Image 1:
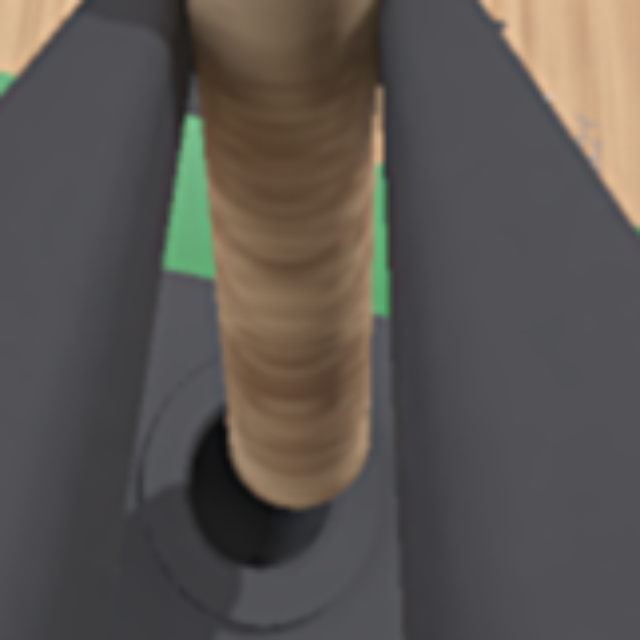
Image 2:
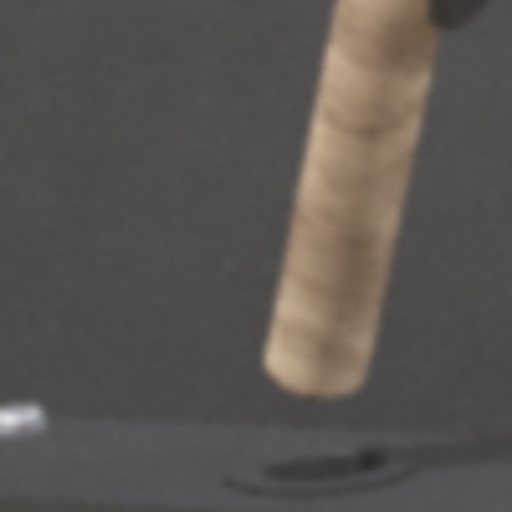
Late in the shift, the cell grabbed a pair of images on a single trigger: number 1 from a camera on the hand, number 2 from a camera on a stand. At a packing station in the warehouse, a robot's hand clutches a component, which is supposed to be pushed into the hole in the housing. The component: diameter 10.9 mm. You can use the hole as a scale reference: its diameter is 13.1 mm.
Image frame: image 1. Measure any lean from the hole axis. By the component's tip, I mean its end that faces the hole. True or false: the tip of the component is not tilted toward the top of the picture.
True

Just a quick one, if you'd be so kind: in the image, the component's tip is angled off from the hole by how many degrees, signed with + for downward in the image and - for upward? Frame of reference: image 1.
+23°

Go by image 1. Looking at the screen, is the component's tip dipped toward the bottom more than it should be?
Yes

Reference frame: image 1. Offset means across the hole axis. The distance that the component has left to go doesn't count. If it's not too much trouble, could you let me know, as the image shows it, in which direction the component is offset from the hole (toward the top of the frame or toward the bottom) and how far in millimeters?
Toward the top of the frame, 2 mm

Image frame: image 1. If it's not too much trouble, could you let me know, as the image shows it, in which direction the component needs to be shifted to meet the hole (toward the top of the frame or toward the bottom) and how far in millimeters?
Toward the bottom of the frame, 2 mm

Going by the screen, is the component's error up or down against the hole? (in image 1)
The error is up on the screen.

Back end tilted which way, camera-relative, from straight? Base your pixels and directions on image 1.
Toward the camera.

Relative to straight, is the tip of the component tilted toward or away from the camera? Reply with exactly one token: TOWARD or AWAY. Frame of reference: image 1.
AWAY
